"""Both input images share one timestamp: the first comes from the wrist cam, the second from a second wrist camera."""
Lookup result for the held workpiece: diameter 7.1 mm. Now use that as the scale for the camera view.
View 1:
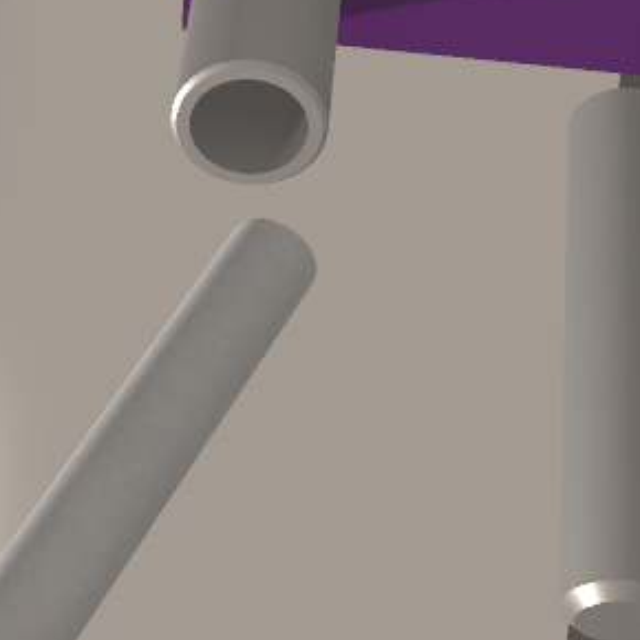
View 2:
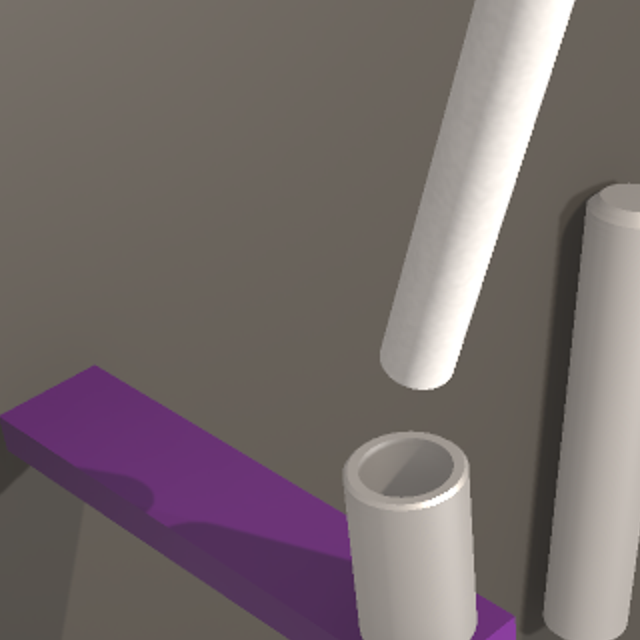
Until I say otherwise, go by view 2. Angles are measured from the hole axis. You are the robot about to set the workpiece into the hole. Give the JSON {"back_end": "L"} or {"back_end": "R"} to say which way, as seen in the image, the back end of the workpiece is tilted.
{"back_end": "R"}
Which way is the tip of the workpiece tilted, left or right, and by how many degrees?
Left, 14 degrees
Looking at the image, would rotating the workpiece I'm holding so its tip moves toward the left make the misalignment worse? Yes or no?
Yes
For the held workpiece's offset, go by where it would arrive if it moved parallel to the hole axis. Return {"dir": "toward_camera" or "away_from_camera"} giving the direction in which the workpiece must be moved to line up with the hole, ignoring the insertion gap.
{"dir": "toward_camera"}
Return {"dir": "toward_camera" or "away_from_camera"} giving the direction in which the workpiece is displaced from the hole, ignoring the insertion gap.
{"dir": "away_from_camera"}
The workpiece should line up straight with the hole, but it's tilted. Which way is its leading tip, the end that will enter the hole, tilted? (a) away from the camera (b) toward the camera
a
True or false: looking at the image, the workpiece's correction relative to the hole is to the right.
False
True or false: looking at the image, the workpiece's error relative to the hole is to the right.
True
